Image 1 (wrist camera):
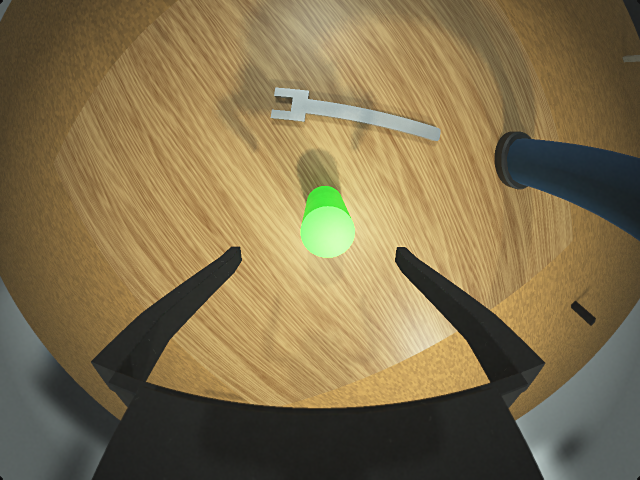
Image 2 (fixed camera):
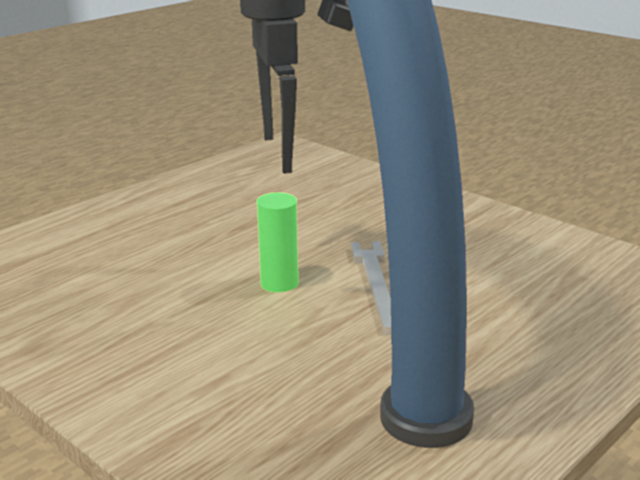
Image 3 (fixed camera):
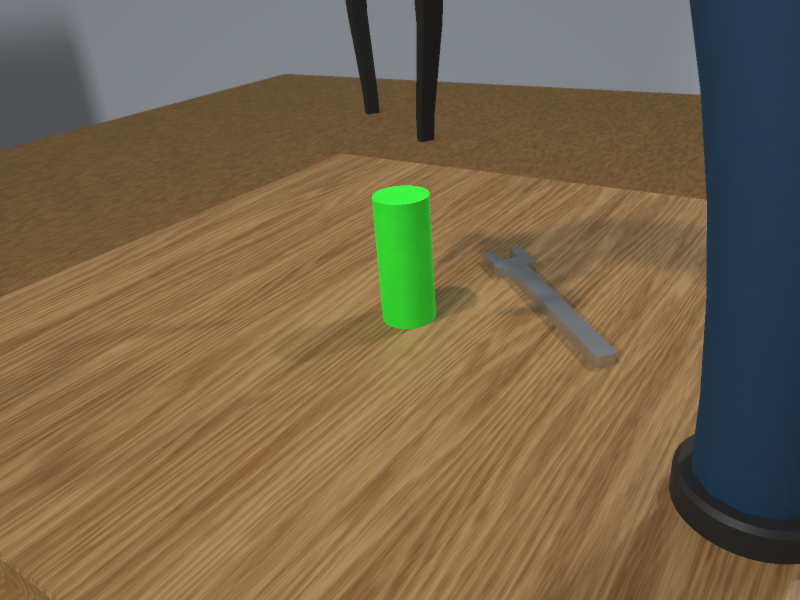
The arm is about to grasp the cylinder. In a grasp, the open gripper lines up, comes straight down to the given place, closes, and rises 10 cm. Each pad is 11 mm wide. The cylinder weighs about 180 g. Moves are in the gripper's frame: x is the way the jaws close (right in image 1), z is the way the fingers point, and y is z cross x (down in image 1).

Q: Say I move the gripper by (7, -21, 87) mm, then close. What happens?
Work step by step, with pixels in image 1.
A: Open fingertips: (272, 197) and (378, 198)
Their height above the table: 80 mm
Way in: clear.
The fingers overlap it by 33 mm from their tips.
They only catch its edge, so the first finger pushes it aside.
Answer: A finger catches its edge, and pushes it aside.

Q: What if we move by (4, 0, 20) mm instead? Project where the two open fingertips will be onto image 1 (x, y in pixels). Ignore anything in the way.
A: (254, 242) and (393, 243)

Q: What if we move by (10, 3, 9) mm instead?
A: (258, 252) and (403, 253)

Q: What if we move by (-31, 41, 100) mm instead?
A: (244, 250) and (337, 251)

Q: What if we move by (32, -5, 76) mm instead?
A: (297, 215) and (404, 217)

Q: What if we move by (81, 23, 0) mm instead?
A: (359, 284) and (481, 278)

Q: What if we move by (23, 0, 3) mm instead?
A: (274, 252) and (424, 252)

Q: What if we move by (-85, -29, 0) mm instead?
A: (136, 215) and (265, 210)

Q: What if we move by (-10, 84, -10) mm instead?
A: (242, 351) and (370, 353)
